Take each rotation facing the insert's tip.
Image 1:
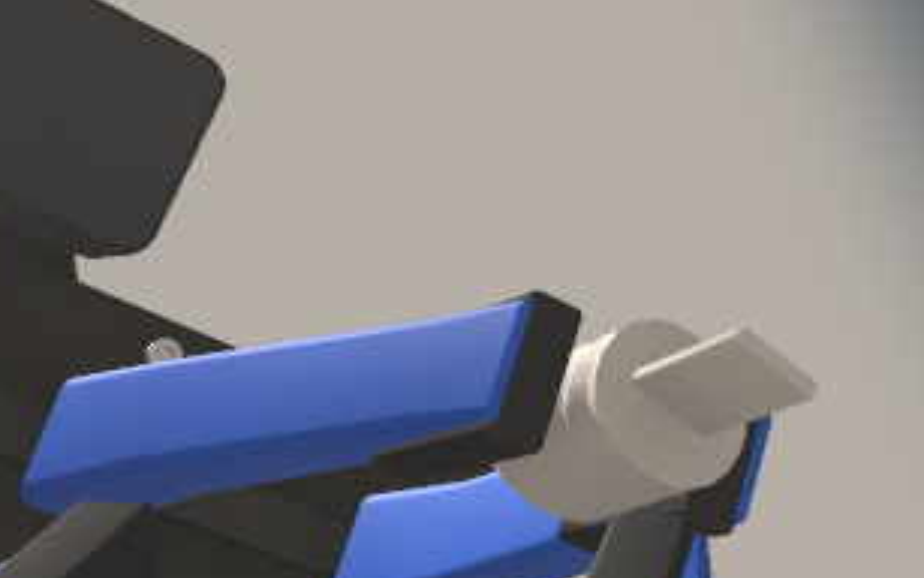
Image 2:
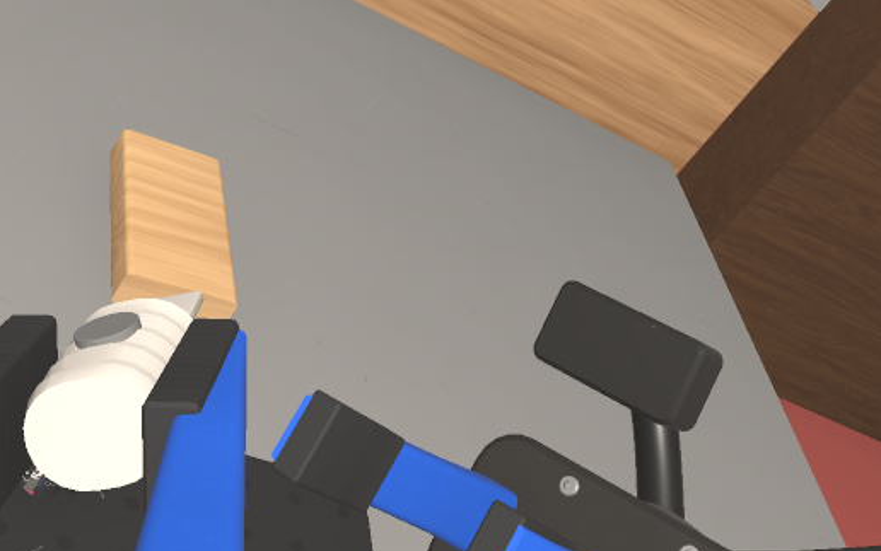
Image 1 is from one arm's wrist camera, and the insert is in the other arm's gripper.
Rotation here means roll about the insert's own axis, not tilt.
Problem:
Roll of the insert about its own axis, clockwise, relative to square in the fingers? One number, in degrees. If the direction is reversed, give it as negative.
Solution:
13
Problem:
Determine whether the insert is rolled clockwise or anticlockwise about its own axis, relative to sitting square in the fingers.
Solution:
Clockwise
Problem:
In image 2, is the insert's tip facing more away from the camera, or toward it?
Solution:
Away
